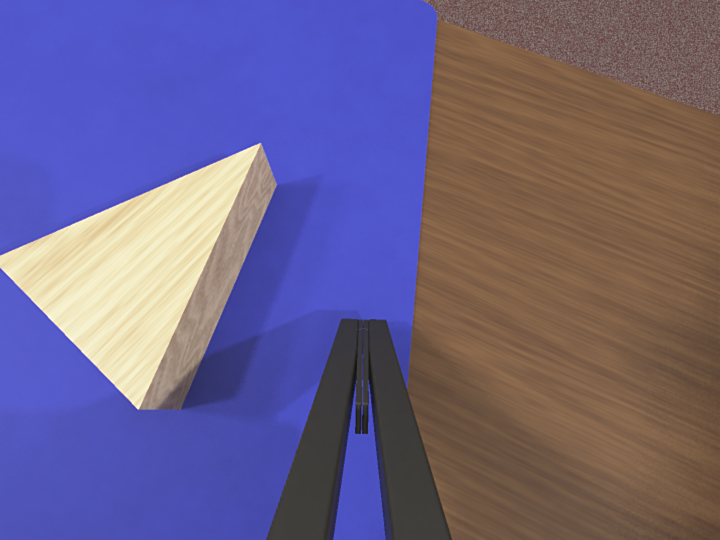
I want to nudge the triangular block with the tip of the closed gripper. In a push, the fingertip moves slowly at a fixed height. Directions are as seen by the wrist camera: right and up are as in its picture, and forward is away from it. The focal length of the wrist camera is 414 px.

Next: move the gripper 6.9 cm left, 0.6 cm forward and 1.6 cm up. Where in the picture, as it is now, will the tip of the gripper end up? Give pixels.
(177, 286)

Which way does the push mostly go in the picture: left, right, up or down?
left

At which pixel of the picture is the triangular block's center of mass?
(155, 274)

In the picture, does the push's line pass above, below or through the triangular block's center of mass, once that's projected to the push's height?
Through it

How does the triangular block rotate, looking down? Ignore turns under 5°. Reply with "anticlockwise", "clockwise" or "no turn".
no turn

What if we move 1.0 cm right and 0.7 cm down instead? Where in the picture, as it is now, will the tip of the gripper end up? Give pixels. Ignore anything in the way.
(392, 353)
